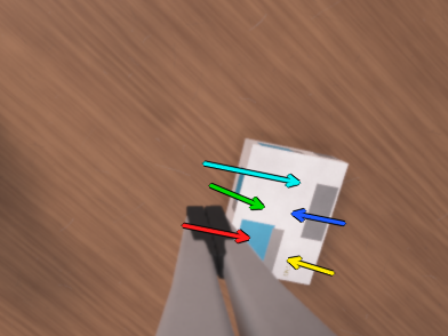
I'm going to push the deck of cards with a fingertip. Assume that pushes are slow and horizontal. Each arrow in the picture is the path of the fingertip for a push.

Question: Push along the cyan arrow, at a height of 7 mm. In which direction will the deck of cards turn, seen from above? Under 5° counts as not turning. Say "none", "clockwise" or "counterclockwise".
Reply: clockwise
